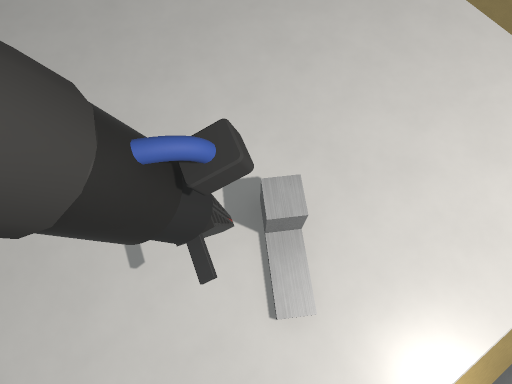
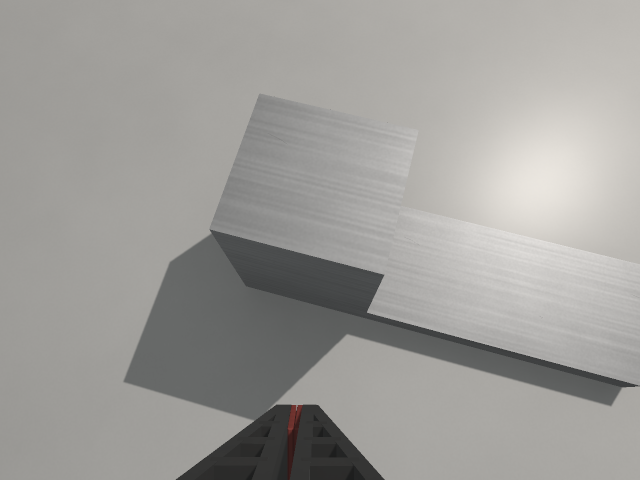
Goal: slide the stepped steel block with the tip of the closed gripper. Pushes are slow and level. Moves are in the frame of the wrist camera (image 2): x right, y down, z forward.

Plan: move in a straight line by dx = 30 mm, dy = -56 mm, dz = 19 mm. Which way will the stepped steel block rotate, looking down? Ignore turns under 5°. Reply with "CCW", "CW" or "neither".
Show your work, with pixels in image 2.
The push goes from [297, 429] to [390, 236].
In image 2, it goes mostly up.
The center of mass is at [371, 241].
The push's line passes right of the center of mass.
Pushing up, right of the center of mass, turns it counterclockwise.
Answer: CCW
